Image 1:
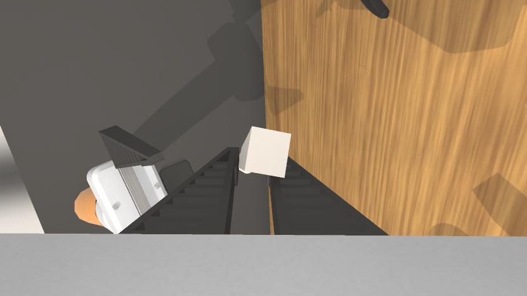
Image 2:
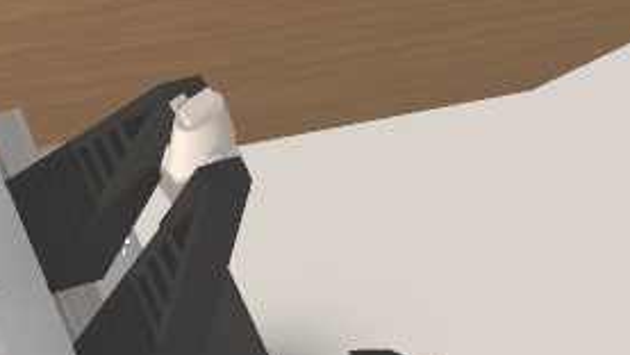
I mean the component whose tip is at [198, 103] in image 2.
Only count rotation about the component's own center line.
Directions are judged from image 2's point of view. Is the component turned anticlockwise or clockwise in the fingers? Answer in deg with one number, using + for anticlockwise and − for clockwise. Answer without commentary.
+9.6

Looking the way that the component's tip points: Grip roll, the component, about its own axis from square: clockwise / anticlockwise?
clockwise
